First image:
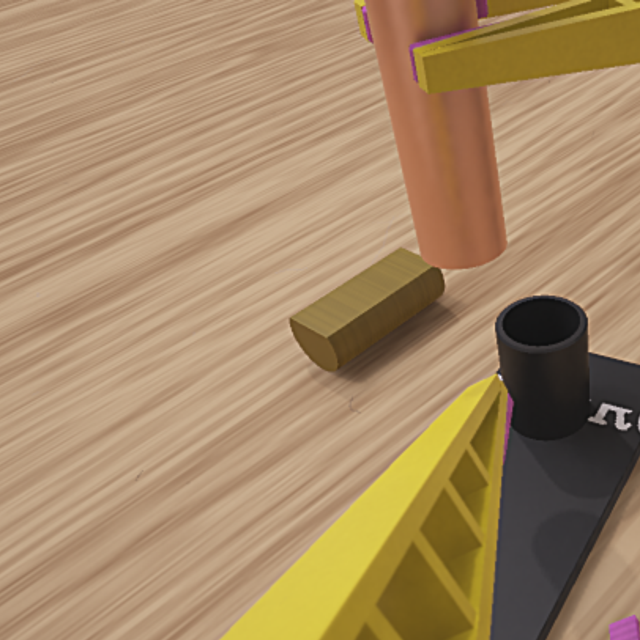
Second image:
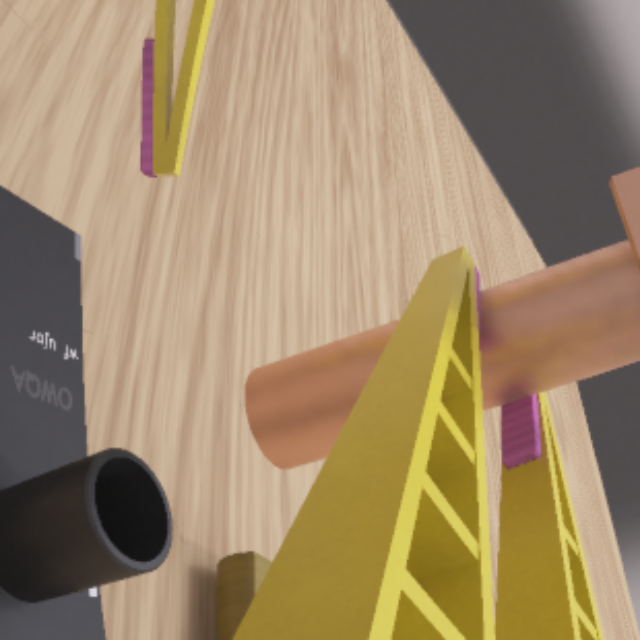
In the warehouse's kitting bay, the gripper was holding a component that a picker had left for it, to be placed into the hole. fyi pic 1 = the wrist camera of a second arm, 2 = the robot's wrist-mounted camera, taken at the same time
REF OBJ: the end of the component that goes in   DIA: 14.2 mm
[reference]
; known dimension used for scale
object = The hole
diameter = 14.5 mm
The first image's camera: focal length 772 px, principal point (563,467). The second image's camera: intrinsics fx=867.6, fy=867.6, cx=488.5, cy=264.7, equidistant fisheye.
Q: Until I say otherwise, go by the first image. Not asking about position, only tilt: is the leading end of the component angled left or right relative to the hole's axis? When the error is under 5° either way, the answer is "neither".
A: neither

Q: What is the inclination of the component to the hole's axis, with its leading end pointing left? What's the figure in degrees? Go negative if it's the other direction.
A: -1

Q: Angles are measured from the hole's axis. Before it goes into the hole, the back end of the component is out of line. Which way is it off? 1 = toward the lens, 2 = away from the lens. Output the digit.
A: 2

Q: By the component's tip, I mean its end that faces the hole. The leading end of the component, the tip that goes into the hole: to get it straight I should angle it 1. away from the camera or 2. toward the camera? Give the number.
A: 1

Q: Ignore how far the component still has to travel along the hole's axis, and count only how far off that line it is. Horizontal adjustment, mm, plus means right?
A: 11.7 mm

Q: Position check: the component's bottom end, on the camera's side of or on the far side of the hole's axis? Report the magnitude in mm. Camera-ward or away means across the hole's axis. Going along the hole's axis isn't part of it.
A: 3.5 mm to the camera's side

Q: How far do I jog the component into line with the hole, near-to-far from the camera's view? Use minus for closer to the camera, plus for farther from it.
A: +3.5 mm

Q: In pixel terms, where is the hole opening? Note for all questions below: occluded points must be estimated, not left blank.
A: (541,321)

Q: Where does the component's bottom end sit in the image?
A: (463,246)

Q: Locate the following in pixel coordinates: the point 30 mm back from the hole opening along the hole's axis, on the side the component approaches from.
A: (528,165)

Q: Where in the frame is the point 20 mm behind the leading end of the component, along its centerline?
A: (441,120)

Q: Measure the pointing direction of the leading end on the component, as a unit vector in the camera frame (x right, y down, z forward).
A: [0.07, 0.70, 0.71]

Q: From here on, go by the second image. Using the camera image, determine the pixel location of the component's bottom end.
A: (273,418)

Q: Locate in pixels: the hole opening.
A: (132,509)

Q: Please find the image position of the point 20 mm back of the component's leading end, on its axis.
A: (408,375)

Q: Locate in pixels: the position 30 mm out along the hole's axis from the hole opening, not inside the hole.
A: (321,443)

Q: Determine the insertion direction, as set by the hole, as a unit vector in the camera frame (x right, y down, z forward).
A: [-0.91, 0.37, 0.20]

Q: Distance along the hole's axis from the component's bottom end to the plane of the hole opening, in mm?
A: 19.2 mm

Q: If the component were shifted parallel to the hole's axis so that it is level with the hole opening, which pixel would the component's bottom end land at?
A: (165,458)

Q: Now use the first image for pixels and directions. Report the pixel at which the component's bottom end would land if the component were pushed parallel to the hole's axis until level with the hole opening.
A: (478,340)

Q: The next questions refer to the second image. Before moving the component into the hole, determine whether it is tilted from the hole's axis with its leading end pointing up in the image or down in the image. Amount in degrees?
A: 3° up

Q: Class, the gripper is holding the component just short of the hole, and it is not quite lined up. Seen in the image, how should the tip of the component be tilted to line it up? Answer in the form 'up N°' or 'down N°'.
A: down 3°
